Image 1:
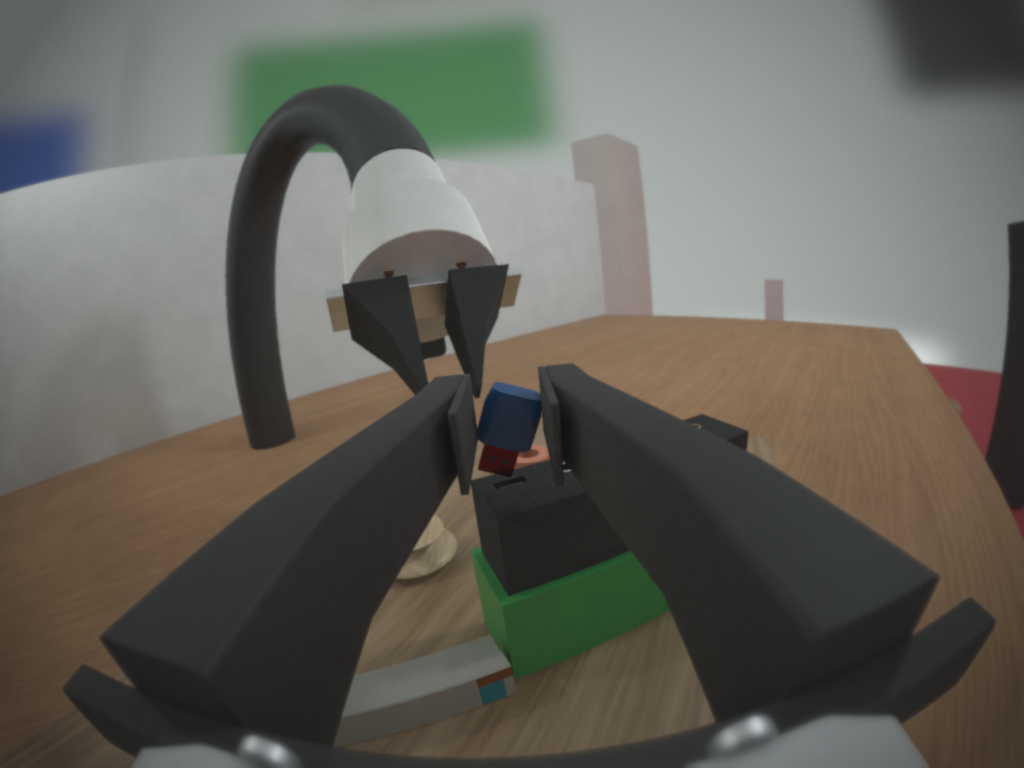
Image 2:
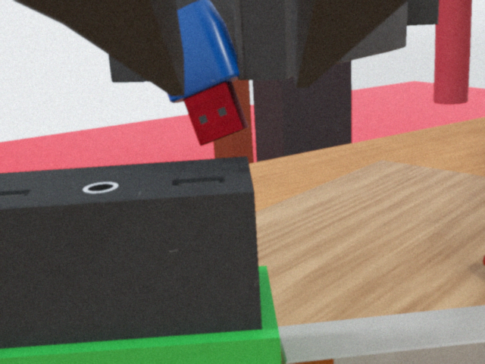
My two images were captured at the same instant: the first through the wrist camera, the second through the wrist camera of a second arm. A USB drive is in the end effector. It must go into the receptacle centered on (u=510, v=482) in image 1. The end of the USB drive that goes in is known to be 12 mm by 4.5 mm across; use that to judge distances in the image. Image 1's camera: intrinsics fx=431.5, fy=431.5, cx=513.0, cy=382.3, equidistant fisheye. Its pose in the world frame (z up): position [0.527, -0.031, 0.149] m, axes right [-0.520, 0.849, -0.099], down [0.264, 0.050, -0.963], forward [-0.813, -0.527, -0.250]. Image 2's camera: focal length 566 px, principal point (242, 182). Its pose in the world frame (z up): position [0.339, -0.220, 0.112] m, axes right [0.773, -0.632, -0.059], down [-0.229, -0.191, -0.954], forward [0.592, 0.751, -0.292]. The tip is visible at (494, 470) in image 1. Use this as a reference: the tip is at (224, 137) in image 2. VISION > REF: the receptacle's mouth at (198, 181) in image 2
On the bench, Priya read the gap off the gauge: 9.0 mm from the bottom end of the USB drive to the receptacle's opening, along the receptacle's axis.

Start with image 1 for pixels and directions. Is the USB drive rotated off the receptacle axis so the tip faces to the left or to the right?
Left
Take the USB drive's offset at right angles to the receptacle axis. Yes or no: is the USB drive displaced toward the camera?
Yes
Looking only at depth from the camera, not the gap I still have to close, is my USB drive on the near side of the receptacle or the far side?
It's on the near side.
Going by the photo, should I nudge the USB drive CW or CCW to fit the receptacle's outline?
Nudge it 21° CCW.
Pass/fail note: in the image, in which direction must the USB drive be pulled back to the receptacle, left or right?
Right
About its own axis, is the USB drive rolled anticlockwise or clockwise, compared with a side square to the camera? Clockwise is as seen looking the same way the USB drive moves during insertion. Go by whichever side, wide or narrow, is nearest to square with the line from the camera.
Anticlockwise
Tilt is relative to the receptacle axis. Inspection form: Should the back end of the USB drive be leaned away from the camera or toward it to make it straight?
The back end should be leaned 8° away from the camera.
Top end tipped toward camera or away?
toward
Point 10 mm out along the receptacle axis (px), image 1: (507, 458)
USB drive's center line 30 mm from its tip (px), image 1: (517, 393)
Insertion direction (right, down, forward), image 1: [0.10, 0.96, 0.25]
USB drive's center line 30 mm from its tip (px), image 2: (180, 18)
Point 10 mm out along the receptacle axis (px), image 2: (194, 139)
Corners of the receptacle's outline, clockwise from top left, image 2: (172, 179), (224, 176), (225, 182), (171, 185)
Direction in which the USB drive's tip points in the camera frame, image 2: [0.35, 0.94, 0.06]
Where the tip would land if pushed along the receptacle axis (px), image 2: (227, 173)
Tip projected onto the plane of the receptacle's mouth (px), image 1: (497, 493)
